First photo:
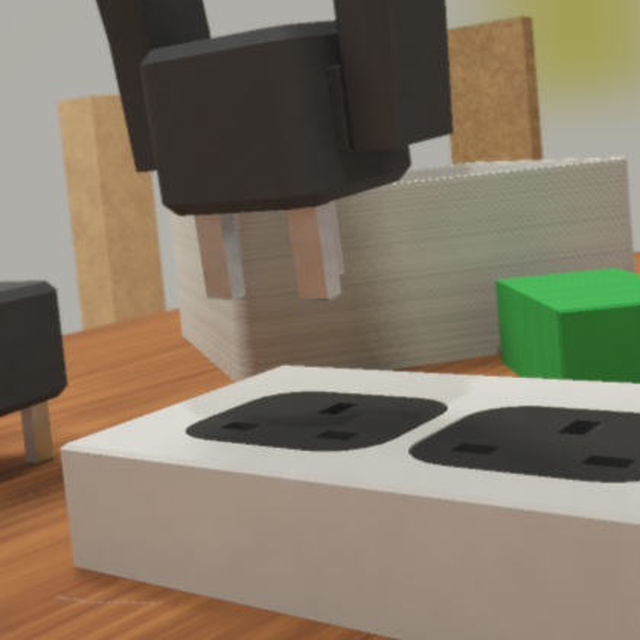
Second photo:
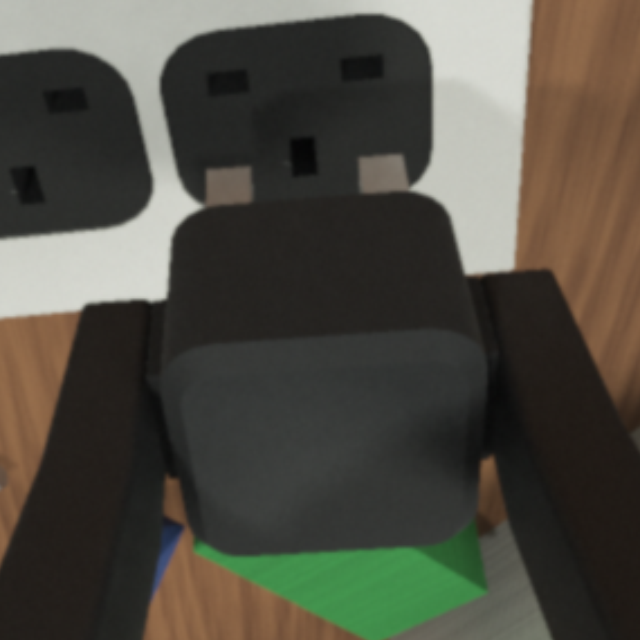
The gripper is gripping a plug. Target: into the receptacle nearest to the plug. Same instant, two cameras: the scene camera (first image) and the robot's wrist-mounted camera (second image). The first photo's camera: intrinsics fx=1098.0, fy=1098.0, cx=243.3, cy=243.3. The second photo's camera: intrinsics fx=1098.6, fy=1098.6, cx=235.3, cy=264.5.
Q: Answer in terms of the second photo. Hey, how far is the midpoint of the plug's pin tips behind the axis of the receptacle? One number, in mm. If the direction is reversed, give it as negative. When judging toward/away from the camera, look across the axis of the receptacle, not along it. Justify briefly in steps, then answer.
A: The second photo: tip at [308, 222], receptacle at [299, 122]
The first photo: tip at [302, 286], receptacle at [316, 417]
Let g be the gap along the axis, d the offset away from the second photo's camera, and s the offset to the right in the second photo
s ≈ 0.1 mm
In the second photo it looks 15.2 mm out along the axis: 0.6 g + 0.8 d = 15.2
In the first photo it looks 24.7 mm out along the axis: 0.97 g + 0.19 d + 0.14 s = 24.7
Solving: g = 25.5 mm, d = -0.1 mm
Answer: -0.1
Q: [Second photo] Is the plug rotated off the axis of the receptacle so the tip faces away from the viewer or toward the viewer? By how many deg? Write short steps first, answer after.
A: If it were straight, the plug would be seen about 42° from end-on
It's seen about 38° from end-on
Its tail end leans 42 - 38 = 4° toward the viewer, so its tip points away from the viewer
Answer: away, 4°
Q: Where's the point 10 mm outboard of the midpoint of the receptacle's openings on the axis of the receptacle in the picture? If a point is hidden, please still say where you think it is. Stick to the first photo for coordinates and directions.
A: [311, 366]
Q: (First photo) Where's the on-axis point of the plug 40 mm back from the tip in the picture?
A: [271, 75]
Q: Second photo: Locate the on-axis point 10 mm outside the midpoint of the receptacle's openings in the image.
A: [302, 159]
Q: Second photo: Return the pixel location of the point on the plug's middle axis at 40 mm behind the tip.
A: [324, 419]
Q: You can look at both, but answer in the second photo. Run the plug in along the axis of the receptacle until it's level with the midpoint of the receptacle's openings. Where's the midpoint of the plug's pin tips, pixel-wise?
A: [300, 121]
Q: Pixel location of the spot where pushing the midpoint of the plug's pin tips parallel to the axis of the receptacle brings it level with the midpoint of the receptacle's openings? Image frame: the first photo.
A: [314, 418]
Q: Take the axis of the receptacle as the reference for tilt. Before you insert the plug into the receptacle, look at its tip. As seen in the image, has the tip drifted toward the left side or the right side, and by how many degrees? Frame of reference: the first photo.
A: The right side, 3 degrees
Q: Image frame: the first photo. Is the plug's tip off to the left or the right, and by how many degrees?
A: The right, 3°
